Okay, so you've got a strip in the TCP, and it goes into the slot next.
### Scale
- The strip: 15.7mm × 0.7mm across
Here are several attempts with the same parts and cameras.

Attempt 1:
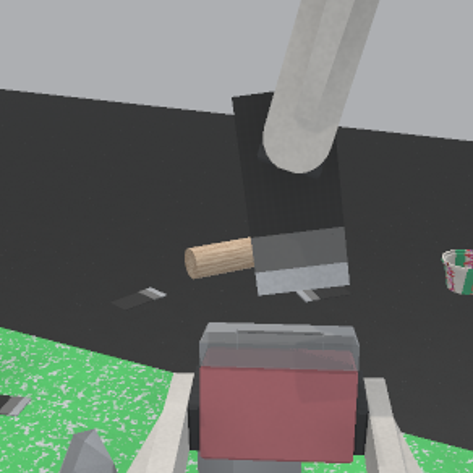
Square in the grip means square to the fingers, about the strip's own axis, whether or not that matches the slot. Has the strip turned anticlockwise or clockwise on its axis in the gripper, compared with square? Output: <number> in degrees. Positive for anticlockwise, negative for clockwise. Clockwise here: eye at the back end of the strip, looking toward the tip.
0

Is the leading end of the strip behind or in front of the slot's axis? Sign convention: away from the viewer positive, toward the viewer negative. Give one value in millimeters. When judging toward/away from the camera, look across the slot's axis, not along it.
-12.5

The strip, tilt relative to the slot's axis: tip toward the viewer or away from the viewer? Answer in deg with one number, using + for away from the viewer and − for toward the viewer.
+3

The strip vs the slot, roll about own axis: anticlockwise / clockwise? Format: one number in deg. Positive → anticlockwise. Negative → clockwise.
0

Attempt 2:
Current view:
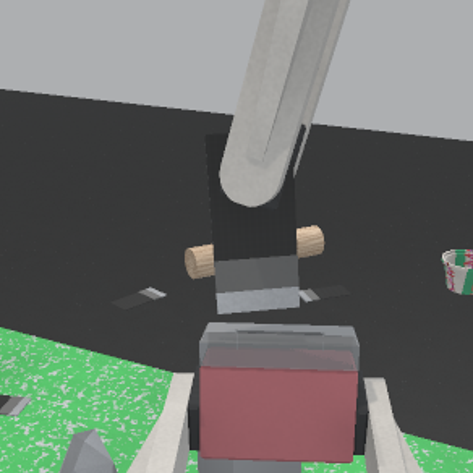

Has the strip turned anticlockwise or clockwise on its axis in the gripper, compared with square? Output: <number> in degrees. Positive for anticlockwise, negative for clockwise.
+20

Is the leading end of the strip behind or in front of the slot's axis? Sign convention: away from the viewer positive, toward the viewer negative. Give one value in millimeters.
-0.2

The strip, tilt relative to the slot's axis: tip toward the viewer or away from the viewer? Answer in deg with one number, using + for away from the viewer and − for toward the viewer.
+1

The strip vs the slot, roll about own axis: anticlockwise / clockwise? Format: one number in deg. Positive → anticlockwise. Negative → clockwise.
+11

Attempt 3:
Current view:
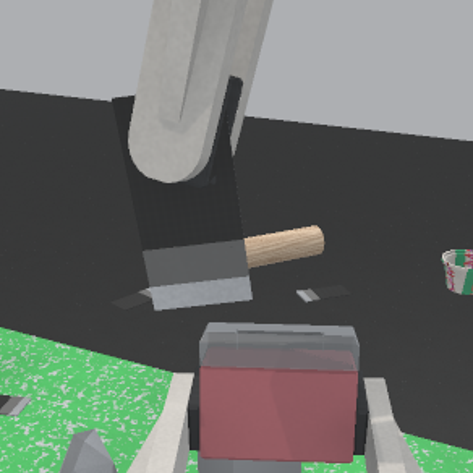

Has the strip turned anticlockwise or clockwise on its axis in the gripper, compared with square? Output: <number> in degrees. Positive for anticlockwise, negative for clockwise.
+13

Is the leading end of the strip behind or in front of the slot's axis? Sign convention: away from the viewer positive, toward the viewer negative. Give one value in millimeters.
-21.9

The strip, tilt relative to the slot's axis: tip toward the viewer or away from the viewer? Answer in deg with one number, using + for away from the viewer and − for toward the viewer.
+11

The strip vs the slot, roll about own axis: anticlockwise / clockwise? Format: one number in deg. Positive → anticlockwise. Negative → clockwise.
+1
